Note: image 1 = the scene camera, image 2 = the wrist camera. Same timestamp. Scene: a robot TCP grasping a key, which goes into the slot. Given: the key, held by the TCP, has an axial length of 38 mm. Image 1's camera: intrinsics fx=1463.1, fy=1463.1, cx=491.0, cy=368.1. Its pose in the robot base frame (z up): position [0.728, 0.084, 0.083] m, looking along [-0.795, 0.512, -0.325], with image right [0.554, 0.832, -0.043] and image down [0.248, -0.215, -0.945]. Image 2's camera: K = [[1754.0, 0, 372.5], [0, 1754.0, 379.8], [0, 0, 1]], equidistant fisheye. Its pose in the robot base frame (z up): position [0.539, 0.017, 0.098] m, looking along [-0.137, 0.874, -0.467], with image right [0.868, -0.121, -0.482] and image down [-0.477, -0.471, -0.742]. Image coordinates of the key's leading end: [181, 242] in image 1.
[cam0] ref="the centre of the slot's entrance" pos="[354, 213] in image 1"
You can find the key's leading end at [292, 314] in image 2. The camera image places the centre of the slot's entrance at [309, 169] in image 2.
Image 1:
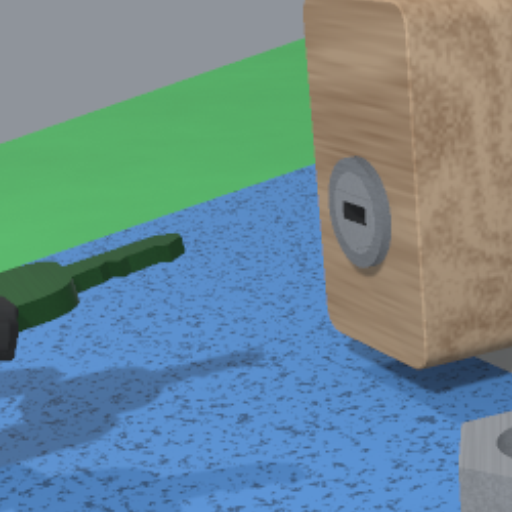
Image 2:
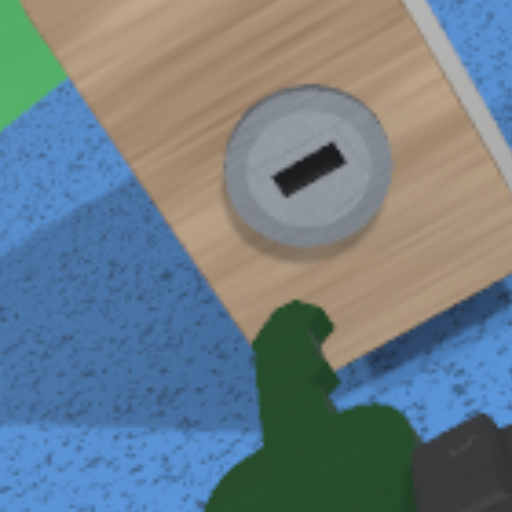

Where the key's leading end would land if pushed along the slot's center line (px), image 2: [271, 200]

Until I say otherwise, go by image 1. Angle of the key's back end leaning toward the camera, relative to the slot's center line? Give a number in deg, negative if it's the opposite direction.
-8
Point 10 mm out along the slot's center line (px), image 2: [317, 205]

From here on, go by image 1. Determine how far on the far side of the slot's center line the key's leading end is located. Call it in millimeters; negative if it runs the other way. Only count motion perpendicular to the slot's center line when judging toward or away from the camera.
5.4

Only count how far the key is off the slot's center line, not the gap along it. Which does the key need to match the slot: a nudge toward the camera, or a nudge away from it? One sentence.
It needs a nudge toward the camera.
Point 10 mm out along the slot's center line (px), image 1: [299, 223]
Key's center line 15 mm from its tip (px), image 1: [89, 273]
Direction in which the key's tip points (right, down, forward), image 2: [-0.12, -0.64, 0.76]

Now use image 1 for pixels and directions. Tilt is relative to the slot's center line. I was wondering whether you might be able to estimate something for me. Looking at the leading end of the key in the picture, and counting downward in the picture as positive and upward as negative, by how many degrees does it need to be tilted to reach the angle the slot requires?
+8°

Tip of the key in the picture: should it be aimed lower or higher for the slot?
lower
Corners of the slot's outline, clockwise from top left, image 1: [342, 200], [365, 207], [366, 226], [343, 218]
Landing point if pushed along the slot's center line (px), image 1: [339, 213]

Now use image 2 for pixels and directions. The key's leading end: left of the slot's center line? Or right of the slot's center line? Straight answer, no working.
Left

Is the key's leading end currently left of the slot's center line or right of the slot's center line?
Left
